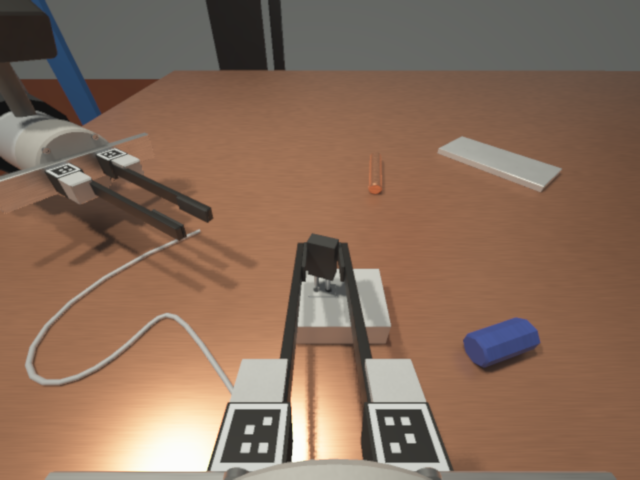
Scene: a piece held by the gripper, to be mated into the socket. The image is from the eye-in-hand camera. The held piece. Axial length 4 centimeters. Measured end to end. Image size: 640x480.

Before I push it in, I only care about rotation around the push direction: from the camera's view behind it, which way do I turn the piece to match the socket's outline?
Counterclockwise
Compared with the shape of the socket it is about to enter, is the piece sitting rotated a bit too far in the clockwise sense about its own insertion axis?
Yes
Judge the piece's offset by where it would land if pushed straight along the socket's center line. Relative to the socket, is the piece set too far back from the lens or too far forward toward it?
Too far back from the lens, 2.3 mm.
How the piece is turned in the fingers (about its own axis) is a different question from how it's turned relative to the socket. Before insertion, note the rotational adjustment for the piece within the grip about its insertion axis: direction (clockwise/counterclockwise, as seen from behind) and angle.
Counterclockwise, 20°
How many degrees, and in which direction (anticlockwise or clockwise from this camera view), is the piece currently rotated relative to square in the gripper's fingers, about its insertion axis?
20°, clockwise
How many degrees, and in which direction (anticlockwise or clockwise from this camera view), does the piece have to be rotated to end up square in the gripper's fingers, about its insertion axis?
20°, anticlockwise
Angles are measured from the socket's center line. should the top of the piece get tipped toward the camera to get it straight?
yes
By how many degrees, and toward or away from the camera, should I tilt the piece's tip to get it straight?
3 degrees, away from the camera.
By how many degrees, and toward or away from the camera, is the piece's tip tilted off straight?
3 degrees, toward the camera.
